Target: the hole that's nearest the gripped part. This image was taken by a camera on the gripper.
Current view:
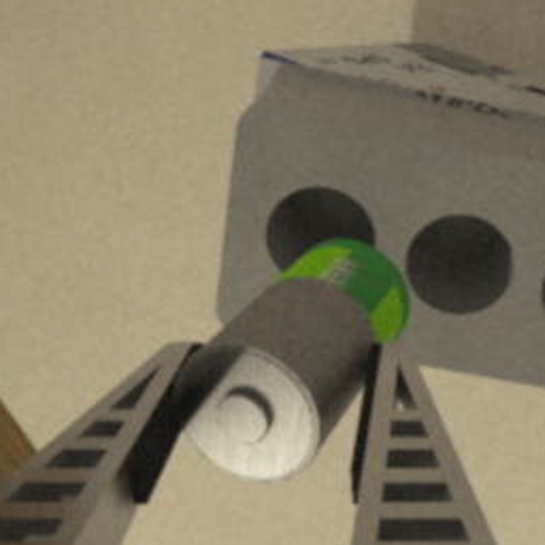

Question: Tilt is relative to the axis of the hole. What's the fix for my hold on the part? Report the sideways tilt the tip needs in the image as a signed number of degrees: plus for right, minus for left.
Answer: -14°

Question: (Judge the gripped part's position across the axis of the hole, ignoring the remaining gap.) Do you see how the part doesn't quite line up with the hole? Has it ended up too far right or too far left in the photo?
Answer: It's ended up too far right.

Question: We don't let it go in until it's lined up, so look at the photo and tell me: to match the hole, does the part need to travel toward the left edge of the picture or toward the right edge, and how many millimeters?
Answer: Toward the left edge, 10 mm

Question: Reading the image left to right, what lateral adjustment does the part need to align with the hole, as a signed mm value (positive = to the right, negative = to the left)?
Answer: -10 mm
